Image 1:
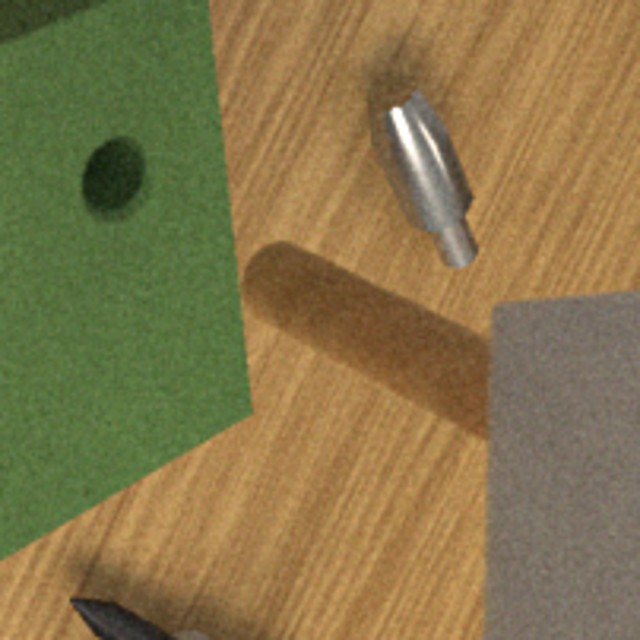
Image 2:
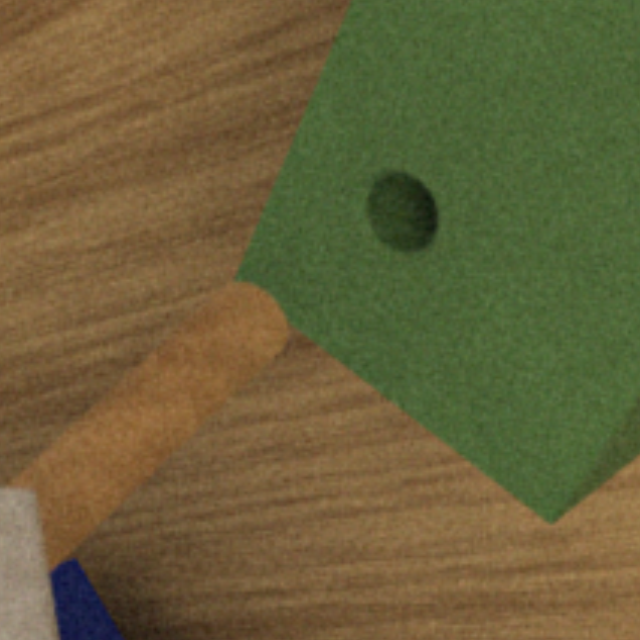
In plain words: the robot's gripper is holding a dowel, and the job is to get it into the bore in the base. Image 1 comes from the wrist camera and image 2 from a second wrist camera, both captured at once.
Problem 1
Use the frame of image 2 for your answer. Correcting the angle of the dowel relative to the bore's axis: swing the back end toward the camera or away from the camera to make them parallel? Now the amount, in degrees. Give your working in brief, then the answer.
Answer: Leading end at [251, 318]
20 mm back along its center line: [91, 469]
If it were straight, that would be at [77, 426]
The difference has a component of 14.2 px away from the camera
At about 9.14 px/mm, that's 14.2 / 9.14 = 1.6 mm
Its back end leans asin(1.6 / 20) = 5° that way, so its leading end points toward the camera
=> toward, 5°
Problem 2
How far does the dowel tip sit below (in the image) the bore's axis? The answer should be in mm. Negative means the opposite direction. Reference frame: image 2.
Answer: +0.9
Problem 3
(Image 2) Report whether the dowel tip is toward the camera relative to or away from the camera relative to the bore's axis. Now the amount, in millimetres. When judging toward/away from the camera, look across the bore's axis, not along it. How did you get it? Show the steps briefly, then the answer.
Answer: Image 2: leading end at [251, 318], bore at [397, 216]
Image 1: leading end at [276, 281], bore at [119, 177]
Let g be the gap along the axis, d the offset away from image 2's camera, and s the offset downward in image 2
s ≈ 0.9 mm
In image 2 it looks 12.6 mm out along the axis: 0.64 g + 0.77 d = 12.6
In image 1 it looks 14.2 mm out along the axis: 0.7 g - 0.22 d - 0.68 s = 14.2
Solving: g = 20.9 mm, d = -1.0 mm
=> toward, 1.0 mm
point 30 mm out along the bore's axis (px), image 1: [366, 314]
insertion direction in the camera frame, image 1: [-0.73, -0.43, 0.54]
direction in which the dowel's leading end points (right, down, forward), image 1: [-0.64, -0.36, 0.68]
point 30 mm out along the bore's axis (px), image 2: [162, 359]
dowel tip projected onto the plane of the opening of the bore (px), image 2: [411, 220]
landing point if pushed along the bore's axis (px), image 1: [108, 187]
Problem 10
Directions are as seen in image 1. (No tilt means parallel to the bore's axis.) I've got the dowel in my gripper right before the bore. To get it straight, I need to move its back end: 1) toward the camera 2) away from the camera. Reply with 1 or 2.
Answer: 2
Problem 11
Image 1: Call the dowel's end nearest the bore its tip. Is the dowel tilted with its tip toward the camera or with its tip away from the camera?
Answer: It's tilted 10° with its tip away from the camera.
